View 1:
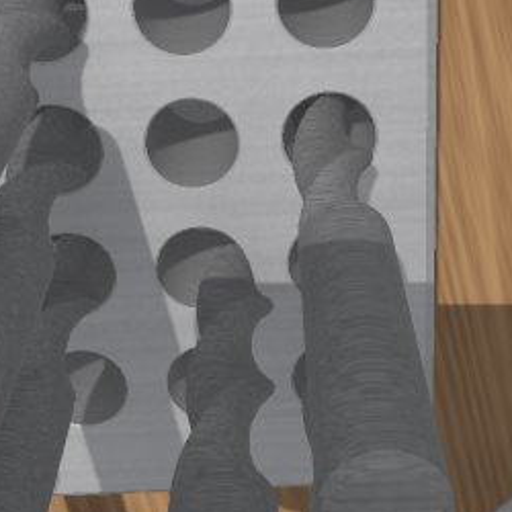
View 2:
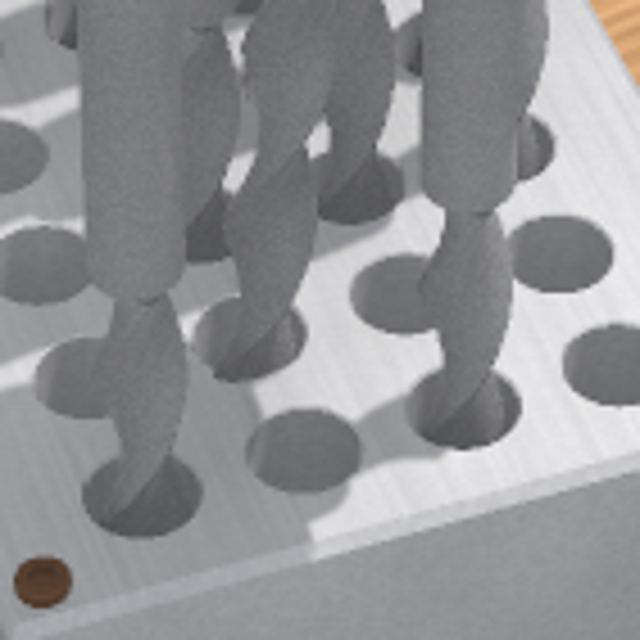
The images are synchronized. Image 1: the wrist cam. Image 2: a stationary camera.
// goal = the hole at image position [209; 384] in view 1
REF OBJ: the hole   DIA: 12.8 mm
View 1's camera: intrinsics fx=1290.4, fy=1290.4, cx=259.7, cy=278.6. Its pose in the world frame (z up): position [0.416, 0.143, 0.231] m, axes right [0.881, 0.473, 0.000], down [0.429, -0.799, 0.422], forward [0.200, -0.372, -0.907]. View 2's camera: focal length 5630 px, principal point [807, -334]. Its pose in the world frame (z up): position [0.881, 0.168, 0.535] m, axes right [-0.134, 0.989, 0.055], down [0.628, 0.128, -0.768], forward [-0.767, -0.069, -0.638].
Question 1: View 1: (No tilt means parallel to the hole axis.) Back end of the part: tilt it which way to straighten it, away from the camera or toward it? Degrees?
Away from the camera, 5°

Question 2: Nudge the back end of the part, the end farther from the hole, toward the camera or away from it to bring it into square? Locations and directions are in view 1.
Away from it

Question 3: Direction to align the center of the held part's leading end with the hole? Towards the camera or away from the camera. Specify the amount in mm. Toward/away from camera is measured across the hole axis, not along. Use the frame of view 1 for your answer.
away, 18.2 mm

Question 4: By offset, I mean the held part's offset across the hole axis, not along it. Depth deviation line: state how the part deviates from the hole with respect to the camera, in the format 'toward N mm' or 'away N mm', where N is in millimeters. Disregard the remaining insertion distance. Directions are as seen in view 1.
toward 18.2 mm
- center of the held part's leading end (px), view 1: [236, 277]
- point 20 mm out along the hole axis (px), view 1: [204, 457]
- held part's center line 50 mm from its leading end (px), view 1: [227, 435]
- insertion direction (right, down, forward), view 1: [0.00, -0.42, 0.91]
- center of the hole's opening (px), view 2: [90, 375]
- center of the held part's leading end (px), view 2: [254, 363]
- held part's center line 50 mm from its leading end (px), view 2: [290, 38]
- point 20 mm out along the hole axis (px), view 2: [85, 252]
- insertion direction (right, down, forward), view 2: [-0.06, 0.77, 0.64]
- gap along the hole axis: 0.6 mm
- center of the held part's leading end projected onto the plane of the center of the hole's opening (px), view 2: [254, 366]
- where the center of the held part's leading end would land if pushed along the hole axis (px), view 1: [236, 275]

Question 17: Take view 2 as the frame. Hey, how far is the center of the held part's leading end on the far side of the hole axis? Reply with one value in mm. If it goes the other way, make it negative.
0.4

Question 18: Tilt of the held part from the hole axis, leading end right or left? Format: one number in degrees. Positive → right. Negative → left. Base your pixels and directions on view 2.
-5
